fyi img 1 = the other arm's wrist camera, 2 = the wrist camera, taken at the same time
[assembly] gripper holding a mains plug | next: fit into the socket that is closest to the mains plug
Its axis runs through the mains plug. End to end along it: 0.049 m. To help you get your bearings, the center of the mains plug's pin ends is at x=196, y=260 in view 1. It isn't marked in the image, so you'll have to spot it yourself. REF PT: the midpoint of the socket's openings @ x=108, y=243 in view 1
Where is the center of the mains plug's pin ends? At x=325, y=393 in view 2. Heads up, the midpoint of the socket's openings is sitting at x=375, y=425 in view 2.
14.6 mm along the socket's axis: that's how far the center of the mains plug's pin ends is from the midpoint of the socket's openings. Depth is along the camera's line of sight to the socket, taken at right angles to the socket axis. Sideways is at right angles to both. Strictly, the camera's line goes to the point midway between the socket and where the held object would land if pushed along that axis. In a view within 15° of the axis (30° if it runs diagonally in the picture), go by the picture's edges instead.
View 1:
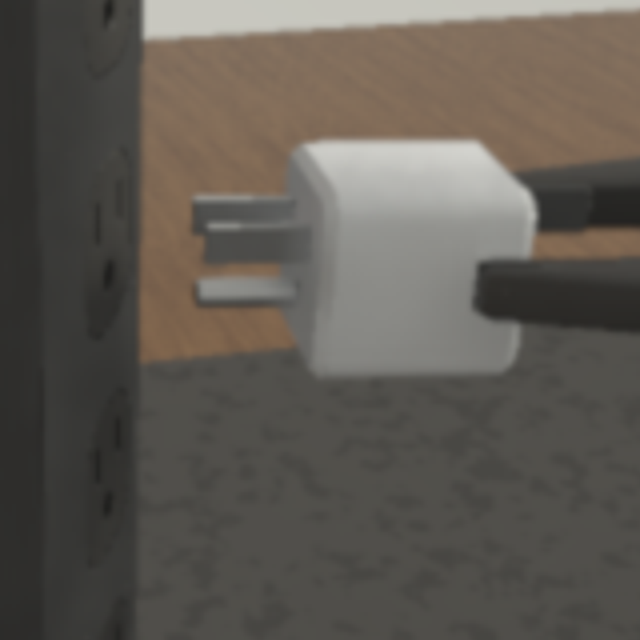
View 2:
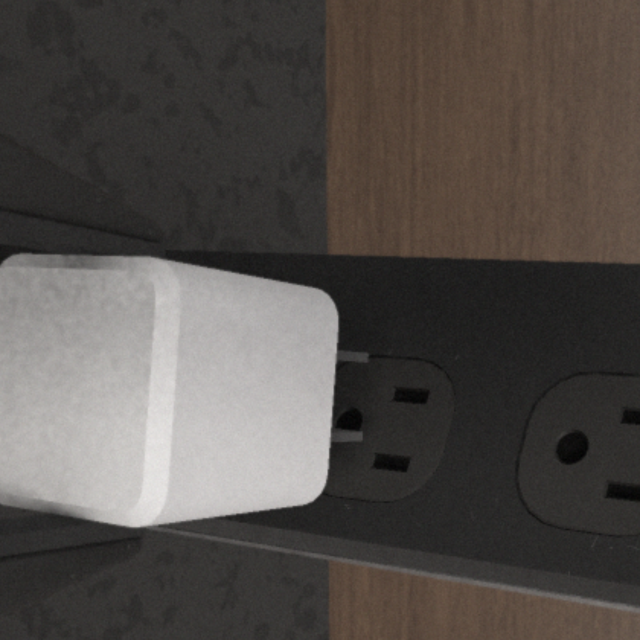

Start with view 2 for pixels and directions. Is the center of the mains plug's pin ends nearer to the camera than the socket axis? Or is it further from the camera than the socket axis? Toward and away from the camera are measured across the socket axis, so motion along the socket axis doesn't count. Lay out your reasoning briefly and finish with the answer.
View 2: tip at x=325, y=393, socket at x=375, y=425
View 1: tip at x=196, y=260, socket at x=108, y=243
Let g be the gap along the axis, d the offset away from view 2's camera, and s the offset downward in view 2
s ≈ 0.5 mm
In view 2 it looks 9.7 mm out along the axis: 0.6 g + 0.8 d = 9.7
In view 1 it looks 14.2 mm out along the axis: 0.97 g - 0.01 d + 0.26 s = 14.2
Solving: g = 14.5 mm, d = 1.2 mm
Final answer: Further
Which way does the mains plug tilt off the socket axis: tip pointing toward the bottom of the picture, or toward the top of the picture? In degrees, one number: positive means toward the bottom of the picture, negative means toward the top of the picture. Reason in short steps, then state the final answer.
Tip at x=325, y=393
30 mm back along its center line: x=186, y=389
If it were straight, that would be at x=207, y=308
The difference has a component of 77.7 px toward the bottom of the picture
At about 7.43 px/mm, that's 77.7 / 7.43 = 10.5 mm
Its back end leans asin(10.5 / 30) = 20° that way, so its tip points toward the top of the picture
Final answer: -20
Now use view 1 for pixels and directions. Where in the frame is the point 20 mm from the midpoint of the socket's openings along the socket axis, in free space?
x=229, y=256
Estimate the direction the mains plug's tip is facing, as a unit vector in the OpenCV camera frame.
[-1.00, 0.02, -0.07]
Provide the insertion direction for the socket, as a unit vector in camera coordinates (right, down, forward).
[-0.95, -0.11, 0.29]
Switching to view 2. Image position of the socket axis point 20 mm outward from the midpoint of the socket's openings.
x=313, y=381
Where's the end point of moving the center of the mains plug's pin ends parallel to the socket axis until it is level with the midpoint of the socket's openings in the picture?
x=369, y=425
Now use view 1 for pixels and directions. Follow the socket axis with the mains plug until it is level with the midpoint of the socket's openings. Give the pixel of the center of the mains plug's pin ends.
x=108, y=250
